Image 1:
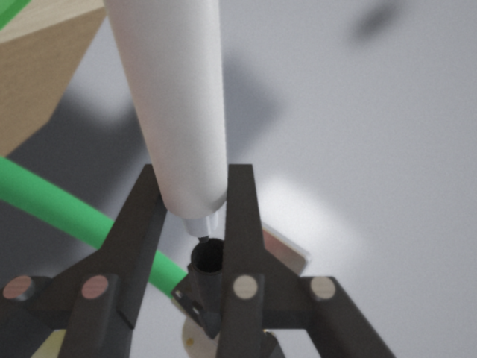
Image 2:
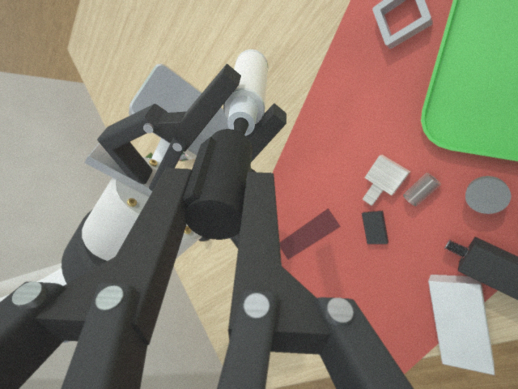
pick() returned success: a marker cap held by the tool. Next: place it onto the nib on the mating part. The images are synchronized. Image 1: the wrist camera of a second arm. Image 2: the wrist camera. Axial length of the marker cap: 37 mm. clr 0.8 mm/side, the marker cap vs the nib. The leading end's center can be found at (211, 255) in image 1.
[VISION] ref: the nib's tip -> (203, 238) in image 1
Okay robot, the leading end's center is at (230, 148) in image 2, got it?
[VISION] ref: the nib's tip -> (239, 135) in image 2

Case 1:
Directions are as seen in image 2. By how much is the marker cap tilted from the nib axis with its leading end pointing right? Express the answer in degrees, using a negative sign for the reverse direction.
0
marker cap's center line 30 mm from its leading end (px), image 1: (216, 289)
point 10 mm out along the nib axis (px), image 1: (206, 253)
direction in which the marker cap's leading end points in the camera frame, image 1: [0.00, -0.73, -0.68]
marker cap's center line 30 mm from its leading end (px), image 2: (218, 204)
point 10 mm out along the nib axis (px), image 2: (236, 149)
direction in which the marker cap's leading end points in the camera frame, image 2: [0.04, -0.68, 0.73]
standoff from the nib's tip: 10.1 mm
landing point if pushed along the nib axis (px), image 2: (233, 133)
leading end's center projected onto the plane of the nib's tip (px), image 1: (209, 240)
